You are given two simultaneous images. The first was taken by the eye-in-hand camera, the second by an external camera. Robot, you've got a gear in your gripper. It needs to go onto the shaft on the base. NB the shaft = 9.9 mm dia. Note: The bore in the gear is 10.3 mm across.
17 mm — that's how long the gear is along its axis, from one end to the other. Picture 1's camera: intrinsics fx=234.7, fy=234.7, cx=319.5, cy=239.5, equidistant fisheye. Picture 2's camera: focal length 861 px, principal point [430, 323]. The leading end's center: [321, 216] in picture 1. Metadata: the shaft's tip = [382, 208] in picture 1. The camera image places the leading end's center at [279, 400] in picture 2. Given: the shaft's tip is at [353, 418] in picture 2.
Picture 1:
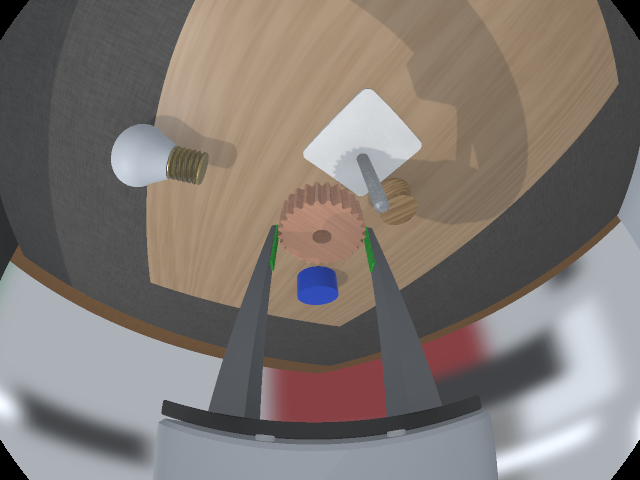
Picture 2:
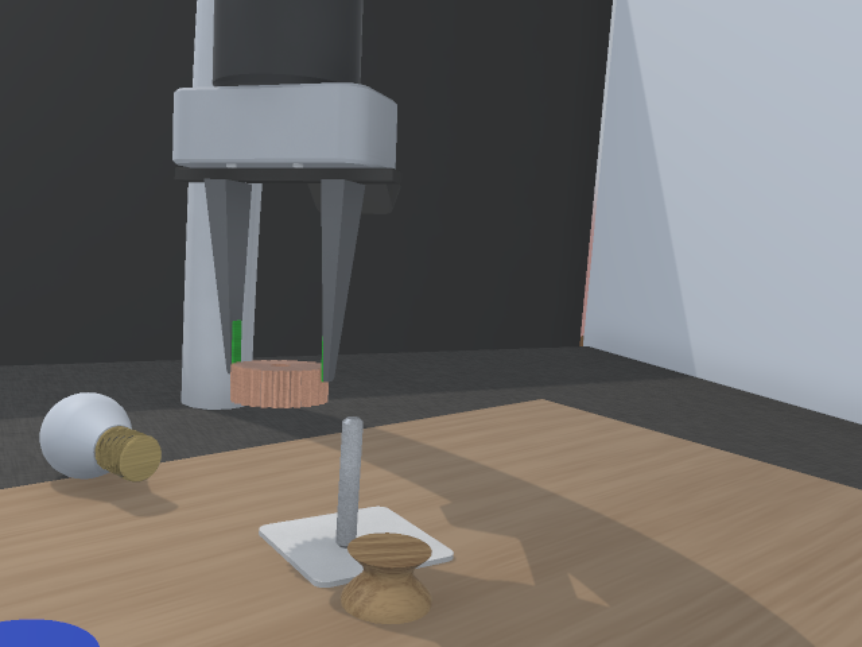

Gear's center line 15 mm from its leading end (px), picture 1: [321, 234]
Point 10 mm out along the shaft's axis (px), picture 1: [387, 220]
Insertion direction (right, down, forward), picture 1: [-0.07, -0.75, 0.65]
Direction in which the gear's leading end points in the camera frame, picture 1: [-0.01, -0.71, 0.71]
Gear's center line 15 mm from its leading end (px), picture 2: [280, 369]
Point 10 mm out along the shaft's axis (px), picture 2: [354, 397]
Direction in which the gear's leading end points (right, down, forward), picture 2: [-0.04, 1.00, 0.07]
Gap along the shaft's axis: 3.8 mm
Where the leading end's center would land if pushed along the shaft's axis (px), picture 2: [279, 407]
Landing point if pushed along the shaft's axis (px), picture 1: [321, 211]

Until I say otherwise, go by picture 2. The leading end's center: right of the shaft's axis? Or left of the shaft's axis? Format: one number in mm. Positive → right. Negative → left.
-35.5

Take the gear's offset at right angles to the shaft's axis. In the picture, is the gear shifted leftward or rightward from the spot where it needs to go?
It's shifted leftward.

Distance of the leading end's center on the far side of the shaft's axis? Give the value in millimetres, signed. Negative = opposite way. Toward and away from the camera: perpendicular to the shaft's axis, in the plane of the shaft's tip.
13.9

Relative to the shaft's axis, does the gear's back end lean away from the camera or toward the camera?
Away

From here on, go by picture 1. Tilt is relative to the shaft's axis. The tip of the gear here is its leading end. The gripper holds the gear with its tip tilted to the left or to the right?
The tip is tilted to the right.

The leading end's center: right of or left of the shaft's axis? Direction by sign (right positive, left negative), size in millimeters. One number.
-36.8
